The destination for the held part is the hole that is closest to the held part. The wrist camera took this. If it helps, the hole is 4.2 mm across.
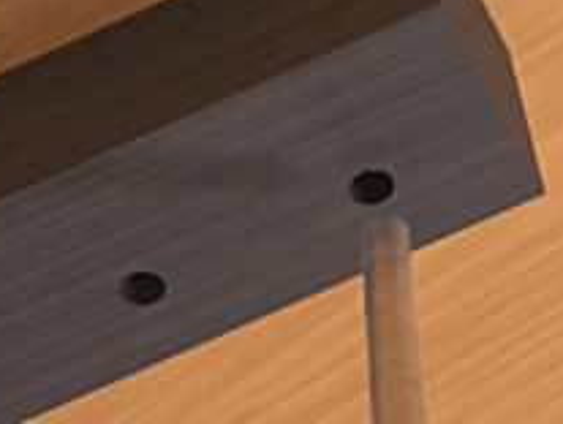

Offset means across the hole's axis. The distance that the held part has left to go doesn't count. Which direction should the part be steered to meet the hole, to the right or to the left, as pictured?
It should be steered to the left.
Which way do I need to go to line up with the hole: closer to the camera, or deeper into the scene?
Deeper into the scene.
